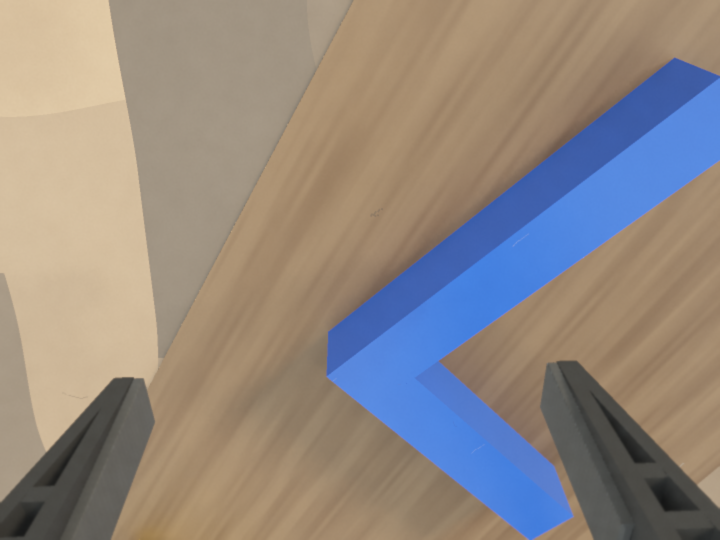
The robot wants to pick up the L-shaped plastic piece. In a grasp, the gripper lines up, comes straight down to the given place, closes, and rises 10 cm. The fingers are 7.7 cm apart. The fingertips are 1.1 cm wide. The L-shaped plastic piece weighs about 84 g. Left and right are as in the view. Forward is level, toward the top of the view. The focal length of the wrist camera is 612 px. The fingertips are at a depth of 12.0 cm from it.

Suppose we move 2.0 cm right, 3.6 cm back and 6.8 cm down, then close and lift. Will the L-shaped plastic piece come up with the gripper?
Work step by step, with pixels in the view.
Open fingertips: (289, 342) and (527, 333)
Their height above the table: 0.7 cm
Way in: clear.
The fingers overlap it by 1.6 cm from their tips.
Width at the pads: 3.6 cm
Once gripped, the pads press on it about 20° from head-on.
Weight: about 84 g
Center of mass: (492, 335), 3.5 cm horizontally from the middle of where it's gripped
The pads can hold that.
Answer: Yes.

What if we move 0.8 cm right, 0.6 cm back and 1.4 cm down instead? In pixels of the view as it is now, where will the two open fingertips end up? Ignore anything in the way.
(210, 376) and (558, 362)

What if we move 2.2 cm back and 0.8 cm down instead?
(176, 449) and (518, 436)

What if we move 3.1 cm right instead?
(308, 396) and (697, 382)

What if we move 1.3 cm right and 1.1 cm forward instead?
(207, 353) and (617, 337)

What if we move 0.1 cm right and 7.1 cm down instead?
(220, 237) and (479, 228)

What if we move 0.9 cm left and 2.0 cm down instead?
(135, 339) and (478, 326)
